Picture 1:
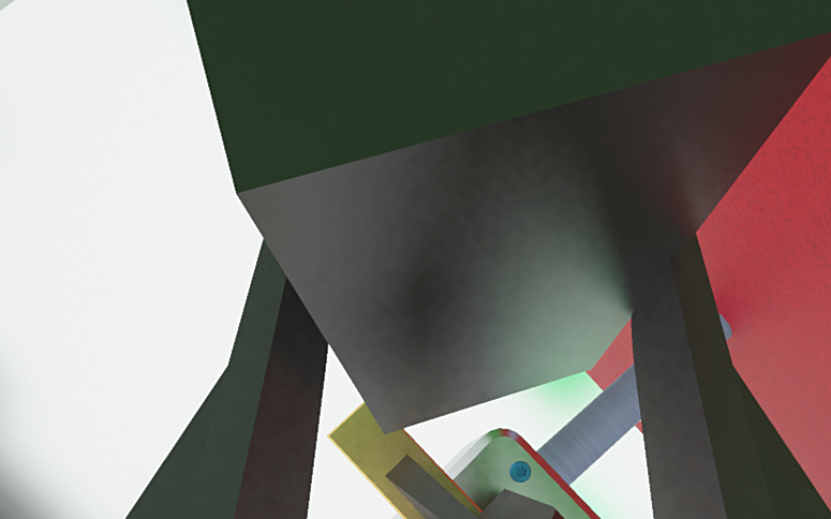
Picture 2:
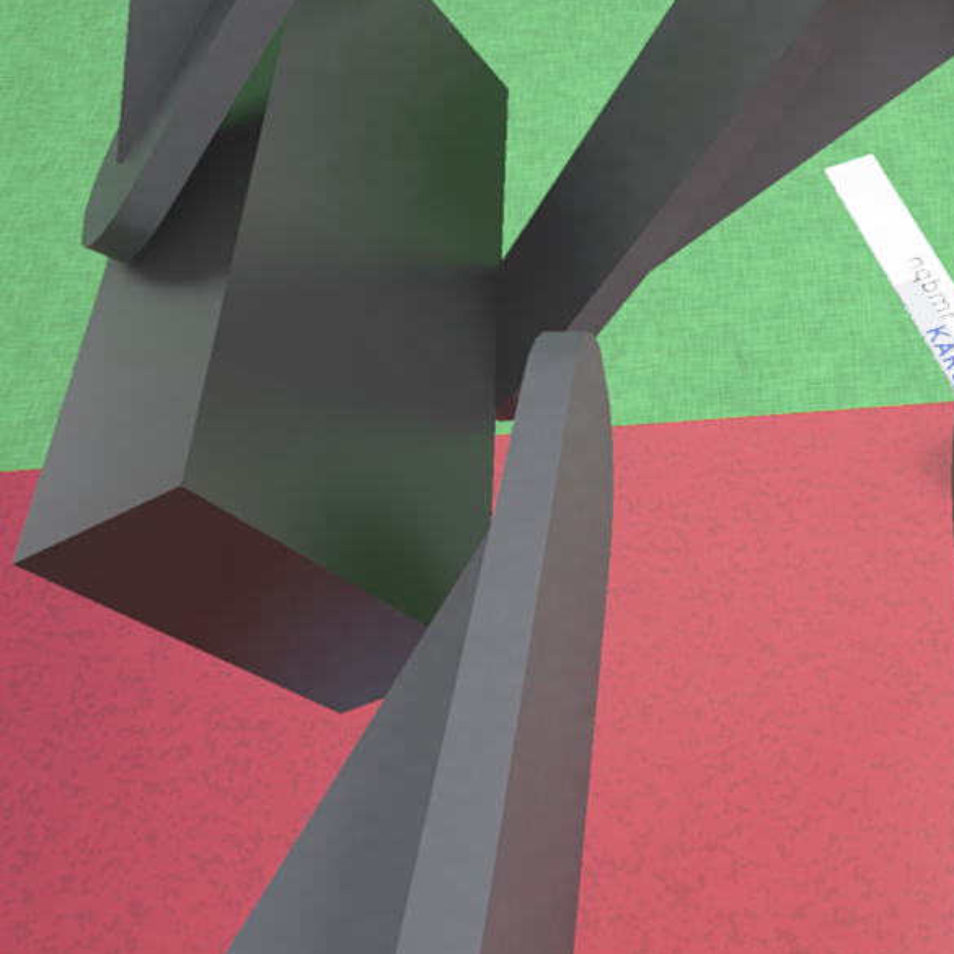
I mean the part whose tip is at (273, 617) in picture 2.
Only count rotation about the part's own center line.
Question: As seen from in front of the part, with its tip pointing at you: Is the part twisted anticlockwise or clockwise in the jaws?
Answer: Clockwise
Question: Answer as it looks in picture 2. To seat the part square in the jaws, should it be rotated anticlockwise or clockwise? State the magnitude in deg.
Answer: 18 deg anticlockwise
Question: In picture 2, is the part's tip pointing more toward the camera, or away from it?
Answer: Toward
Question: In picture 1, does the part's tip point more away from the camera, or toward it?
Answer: Away
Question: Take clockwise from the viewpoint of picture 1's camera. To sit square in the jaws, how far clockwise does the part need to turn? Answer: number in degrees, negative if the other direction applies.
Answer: 18
